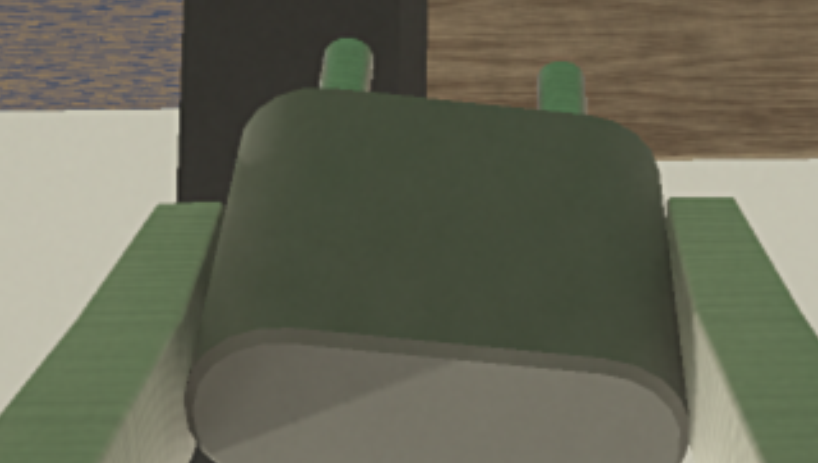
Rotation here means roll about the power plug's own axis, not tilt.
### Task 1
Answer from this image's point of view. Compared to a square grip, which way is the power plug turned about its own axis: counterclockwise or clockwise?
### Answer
clockwise
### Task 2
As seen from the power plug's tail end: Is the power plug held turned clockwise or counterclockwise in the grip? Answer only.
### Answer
clockwise
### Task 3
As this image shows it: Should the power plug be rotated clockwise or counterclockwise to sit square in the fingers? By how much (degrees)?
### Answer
8 degrees counterclockwise
